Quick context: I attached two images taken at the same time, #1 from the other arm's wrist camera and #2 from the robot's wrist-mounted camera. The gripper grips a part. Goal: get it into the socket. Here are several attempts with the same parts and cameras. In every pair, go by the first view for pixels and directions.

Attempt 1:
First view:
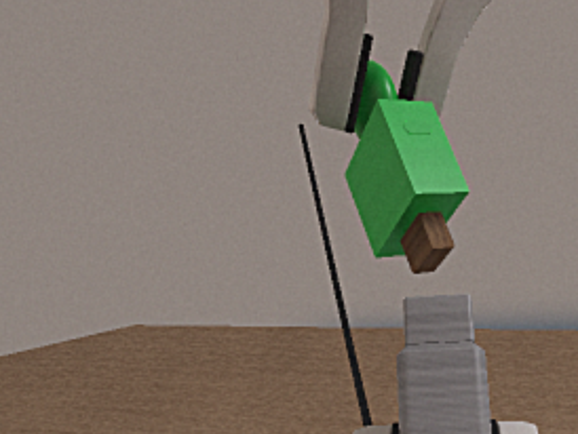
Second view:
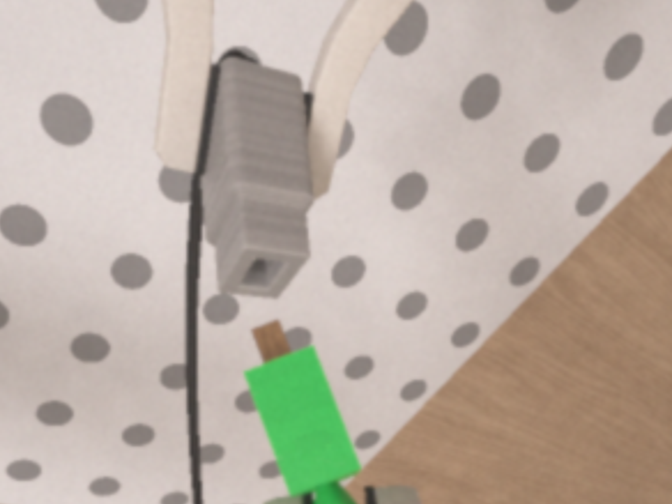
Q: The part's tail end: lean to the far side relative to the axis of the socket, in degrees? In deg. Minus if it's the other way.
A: -1

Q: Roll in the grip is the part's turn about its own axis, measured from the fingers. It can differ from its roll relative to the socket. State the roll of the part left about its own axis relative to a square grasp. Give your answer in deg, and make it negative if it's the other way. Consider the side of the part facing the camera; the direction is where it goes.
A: +1

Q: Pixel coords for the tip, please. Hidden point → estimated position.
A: (433,260)

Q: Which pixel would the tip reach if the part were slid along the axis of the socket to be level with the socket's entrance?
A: (436,311)

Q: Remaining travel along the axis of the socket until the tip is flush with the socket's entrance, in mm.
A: 9.8 mm

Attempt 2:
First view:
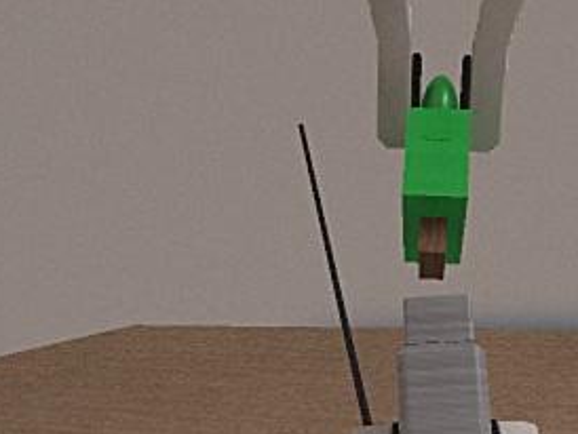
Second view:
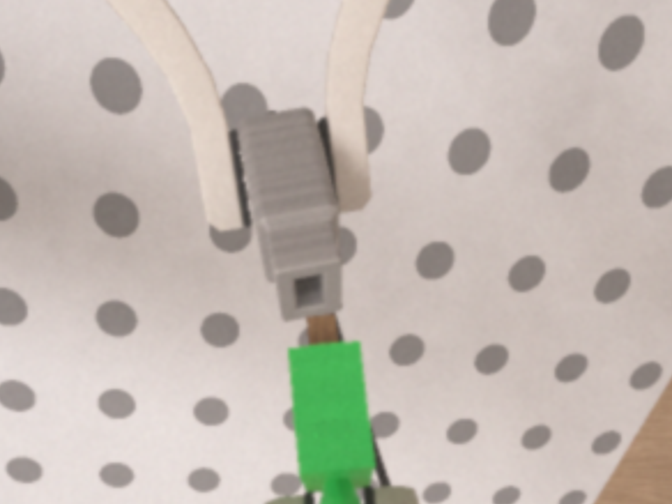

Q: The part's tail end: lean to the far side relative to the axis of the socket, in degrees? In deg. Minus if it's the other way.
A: +8

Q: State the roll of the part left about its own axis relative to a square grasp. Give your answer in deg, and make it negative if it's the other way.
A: 0

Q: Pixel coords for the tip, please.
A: (431,266)

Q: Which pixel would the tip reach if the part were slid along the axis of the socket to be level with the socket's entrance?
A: (434,307)

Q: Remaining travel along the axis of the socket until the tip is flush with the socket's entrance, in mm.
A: 7.8 mm

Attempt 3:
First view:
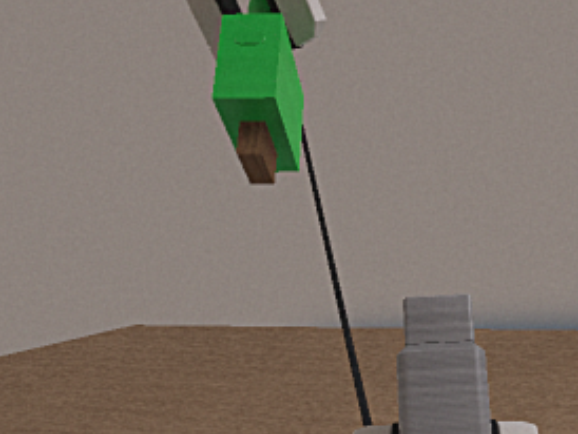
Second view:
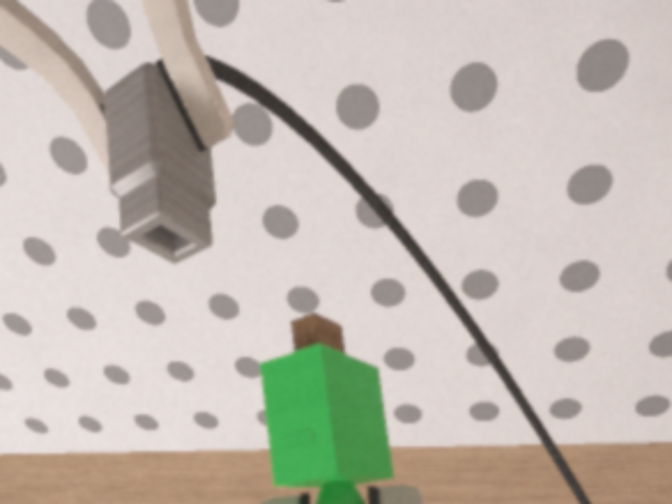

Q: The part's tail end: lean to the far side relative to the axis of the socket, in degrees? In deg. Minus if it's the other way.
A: +4

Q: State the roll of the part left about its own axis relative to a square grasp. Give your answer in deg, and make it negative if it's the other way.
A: -29

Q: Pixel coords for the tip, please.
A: (256,170)

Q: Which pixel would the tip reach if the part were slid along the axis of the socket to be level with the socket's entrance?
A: (253,318)

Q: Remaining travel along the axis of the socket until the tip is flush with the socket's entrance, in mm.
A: 29.4 mm
